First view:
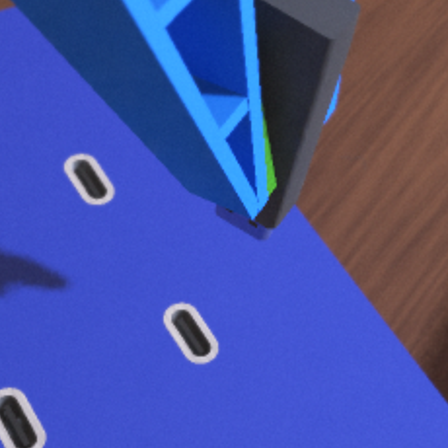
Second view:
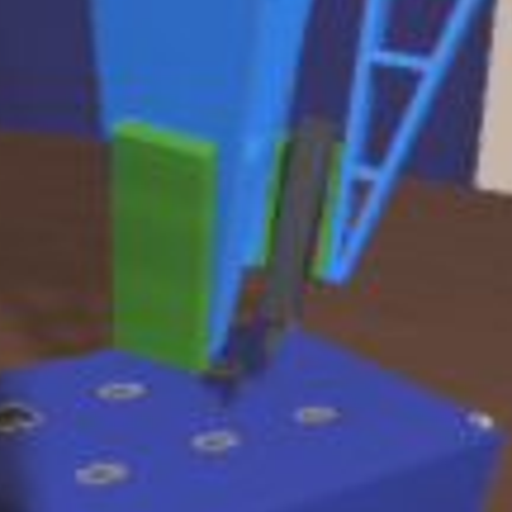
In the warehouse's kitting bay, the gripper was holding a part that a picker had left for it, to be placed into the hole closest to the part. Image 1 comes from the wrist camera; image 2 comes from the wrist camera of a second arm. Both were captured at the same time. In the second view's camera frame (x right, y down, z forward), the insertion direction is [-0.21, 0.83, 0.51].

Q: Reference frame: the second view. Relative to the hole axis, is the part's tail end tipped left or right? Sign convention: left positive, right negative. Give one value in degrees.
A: 1
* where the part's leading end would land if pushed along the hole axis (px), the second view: [245, 456]
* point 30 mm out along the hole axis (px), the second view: [249, 298]
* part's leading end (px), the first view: [242, 222]
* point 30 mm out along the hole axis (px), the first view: [197, 215]
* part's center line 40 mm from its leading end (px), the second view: [314, 147]
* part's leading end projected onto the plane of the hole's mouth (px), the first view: [232, 309]
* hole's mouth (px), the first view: [190, 332]

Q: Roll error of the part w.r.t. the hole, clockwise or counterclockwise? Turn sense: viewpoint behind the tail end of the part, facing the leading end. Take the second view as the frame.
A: counterclockwise

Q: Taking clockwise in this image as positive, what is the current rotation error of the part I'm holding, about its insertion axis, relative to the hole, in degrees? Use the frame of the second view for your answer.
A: -27°
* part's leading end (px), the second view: [271, 347]
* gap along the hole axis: 23 mm

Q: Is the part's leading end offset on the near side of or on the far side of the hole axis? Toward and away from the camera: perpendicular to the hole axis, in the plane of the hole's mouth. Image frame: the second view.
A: near side

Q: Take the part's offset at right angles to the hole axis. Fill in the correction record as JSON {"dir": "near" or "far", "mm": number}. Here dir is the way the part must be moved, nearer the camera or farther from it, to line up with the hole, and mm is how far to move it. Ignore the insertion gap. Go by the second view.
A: {"dir": "far", "mm": 4}
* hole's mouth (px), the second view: [216, 441]

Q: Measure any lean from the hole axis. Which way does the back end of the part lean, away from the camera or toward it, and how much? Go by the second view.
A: Toward the camera, 5 degrees.

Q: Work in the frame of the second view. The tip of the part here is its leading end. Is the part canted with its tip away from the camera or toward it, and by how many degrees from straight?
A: Tip away from the camera, 5°

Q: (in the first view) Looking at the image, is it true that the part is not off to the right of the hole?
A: No

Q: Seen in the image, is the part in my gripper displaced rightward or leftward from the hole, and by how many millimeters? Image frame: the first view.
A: Rightward, 6 mm

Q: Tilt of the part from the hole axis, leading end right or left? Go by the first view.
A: left

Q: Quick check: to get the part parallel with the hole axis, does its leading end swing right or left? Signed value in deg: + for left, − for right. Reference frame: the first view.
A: -4
